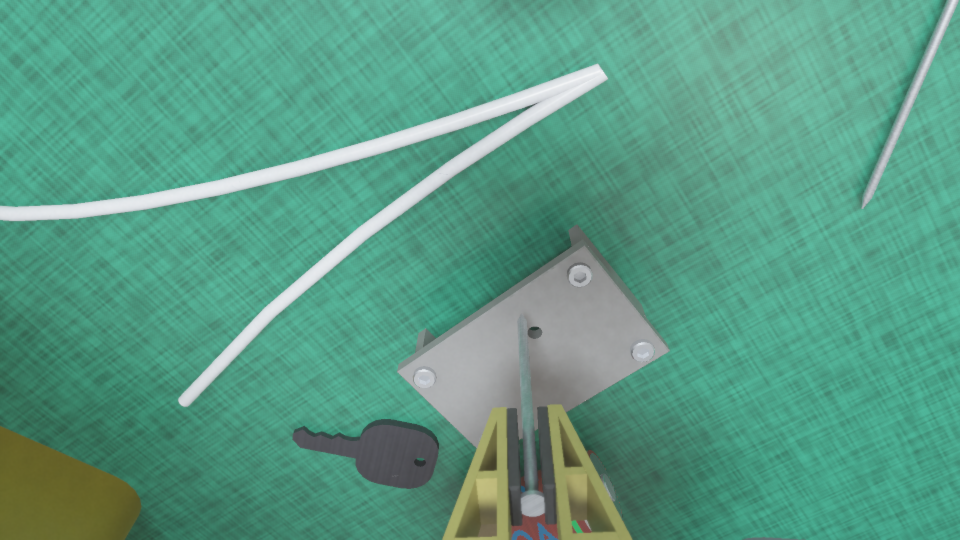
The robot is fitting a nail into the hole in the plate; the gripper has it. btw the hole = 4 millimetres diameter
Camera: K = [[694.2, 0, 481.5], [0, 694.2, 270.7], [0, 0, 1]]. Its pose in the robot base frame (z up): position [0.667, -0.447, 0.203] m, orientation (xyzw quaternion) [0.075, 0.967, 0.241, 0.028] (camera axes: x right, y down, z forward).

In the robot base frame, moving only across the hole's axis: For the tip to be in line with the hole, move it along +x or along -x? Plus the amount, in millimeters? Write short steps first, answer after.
Move right ≈ 3.1 mm, along [-1.00, 0.06, 0.00]
Move to the far side ≈ 7.2 mm, along [0.06, 1.00, 0.00]
x: 3.1 × -1.0 + 7.2 × 0.06 = -2.7 mm
Answer: -x, 2.7 mm
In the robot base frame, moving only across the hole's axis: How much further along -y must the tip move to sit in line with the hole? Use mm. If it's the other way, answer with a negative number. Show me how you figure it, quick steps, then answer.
Move right ≈ 3.1 mm, along [-1.00, 0.06, 0.00]
Move to the far side ≈ 7.2 mm, along [0.06, 1.00, 0.00]
y: 3.1 × 0.06 + 7.2 × 1.0 = 7.4 mm
Answer: -7.4
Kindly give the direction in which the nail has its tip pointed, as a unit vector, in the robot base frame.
[0.00, 0.00, -1.00]
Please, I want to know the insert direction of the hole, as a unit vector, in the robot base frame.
[0.00, 0.00, -1.00]
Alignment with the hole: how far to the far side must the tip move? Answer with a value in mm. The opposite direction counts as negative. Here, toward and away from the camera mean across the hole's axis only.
7.2
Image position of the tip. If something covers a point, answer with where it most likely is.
(521, 314)
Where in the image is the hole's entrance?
(534, 332)
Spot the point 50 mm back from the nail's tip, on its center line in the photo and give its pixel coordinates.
(529, 447)
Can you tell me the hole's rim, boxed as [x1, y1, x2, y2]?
[527, 326, 542, 338]
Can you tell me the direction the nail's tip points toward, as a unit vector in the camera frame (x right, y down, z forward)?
[0.02, -0.47, 0.88]
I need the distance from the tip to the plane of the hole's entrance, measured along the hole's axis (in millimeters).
1.9 mm
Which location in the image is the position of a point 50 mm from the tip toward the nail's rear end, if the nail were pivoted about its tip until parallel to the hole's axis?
(529, 447)
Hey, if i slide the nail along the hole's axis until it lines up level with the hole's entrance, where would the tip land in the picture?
(521, 310)
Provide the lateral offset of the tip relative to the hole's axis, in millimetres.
7.9 mm
